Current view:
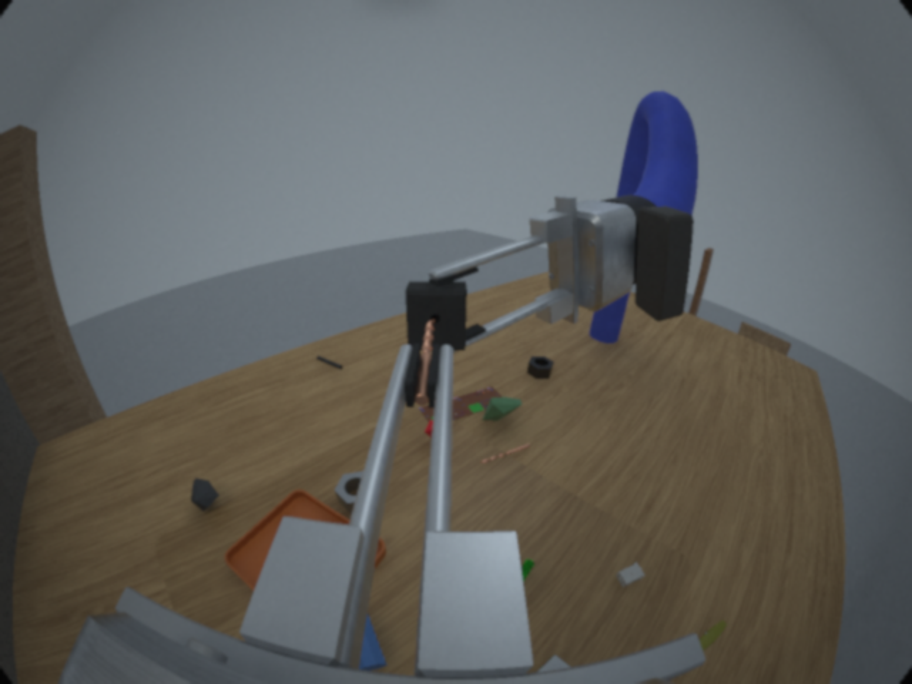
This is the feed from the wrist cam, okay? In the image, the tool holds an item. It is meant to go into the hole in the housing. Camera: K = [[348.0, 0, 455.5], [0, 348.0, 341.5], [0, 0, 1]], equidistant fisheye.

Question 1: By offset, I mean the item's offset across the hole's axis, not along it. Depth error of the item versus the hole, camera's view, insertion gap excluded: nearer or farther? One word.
nearer
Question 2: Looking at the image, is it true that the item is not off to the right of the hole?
Yes
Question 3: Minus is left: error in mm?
-1.9 mm
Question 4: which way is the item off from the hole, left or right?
left
